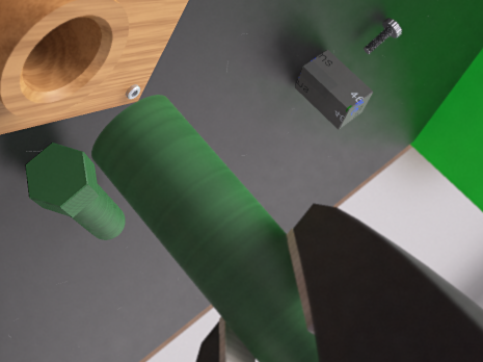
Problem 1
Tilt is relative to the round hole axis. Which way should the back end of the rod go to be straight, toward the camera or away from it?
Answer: Toward the camera, by 2°.

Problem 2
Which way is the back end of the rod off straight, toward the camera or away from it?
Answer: Away from the camera, by 2°.

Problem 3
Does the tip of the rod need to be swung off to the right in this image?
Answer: No.

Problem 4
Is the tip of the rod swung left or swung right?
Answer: It's swung right.
